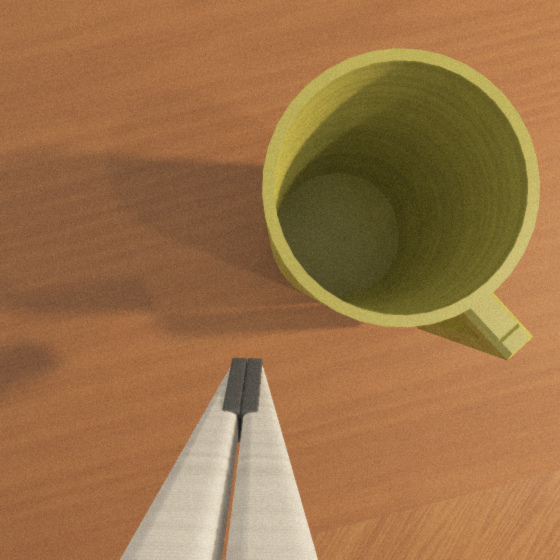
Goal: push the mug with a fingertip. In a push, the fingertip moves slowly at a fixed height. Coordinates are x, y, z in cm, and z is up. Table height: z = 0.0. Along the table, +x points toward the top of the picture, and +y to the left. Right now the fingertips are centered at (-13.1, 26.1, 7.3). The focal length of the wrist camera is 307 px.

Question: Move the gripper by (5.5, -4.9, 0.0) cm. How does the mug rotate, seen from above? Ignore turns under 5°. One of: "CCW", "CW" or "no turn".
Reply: no turn

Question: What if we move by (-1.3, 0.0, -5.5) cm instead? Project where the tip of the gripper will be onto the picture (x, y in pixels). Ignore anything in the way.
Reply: (257, 365)

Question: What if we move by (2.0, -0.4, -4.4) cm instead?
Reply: (263, 309)
